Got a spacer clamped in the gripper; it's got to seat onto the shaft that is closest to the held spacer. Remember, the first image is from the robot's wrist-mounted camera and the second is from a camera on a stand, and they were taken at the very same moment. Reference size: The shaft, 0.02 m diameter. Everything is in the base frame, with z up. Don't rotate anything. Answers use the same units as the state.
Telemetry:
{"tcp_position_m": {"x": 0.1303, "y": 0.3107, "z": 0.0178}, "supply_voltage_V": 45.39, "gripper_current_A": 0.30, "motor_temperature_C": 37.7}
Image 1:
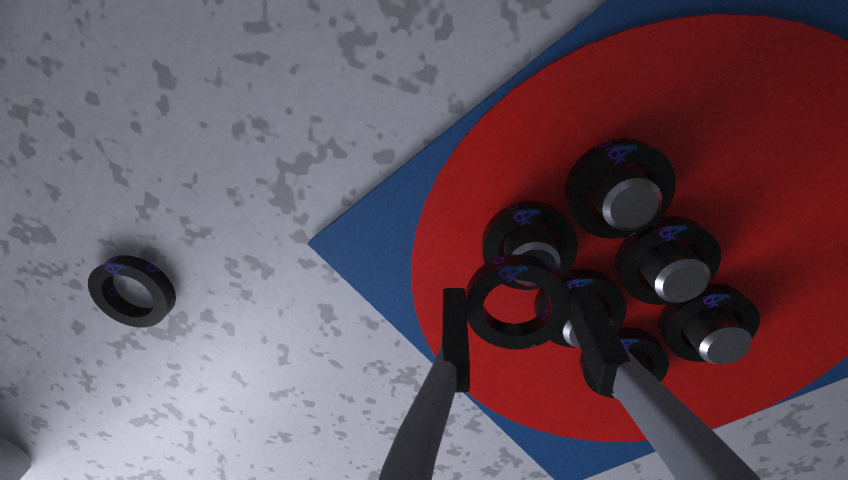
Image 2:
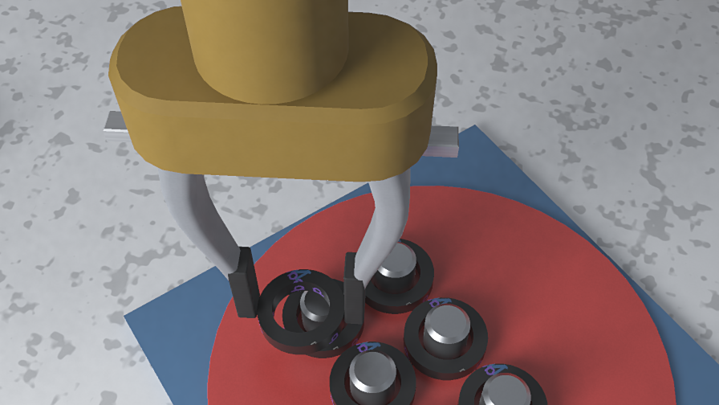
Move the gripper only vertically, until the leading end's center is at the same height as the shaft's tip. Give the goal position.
{"x": 0.1303, "y": 0.3107, "z": 0.0133}
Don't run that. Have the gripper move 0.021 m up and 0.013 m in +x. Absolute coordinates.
{"x": 0.1433, "y": 0.3107, "z": 0.0388}
